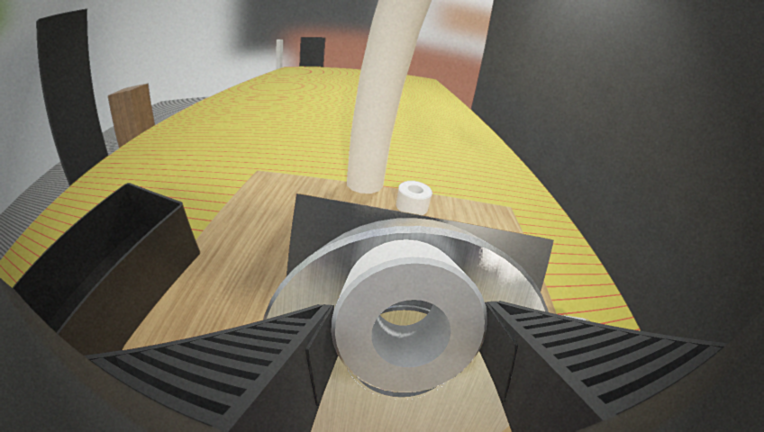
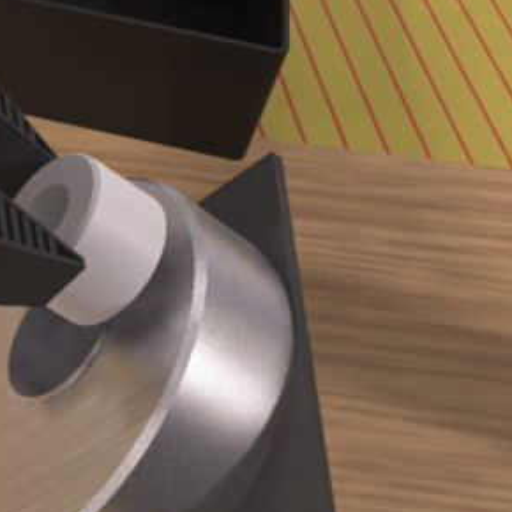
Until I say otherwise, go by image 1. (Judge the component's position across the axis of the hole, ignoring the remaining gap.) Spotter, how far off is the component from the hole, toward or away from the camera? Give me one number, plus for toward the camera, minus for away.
+25.3 mm

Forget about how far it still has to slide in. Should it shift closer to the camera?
No

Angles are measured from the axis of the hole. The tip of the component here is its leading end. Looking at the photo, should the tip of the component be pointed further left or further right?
It should be pointed further right.

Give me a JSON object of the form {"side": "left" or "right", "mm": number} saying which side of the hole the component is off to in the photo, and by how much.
{"side": "right", "mm": 1.1}

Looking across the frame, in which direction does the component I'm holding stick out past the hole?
To the right.

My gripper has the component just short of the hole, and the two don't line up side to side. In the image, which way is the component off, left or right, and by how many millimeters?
Right, 1.1 mm
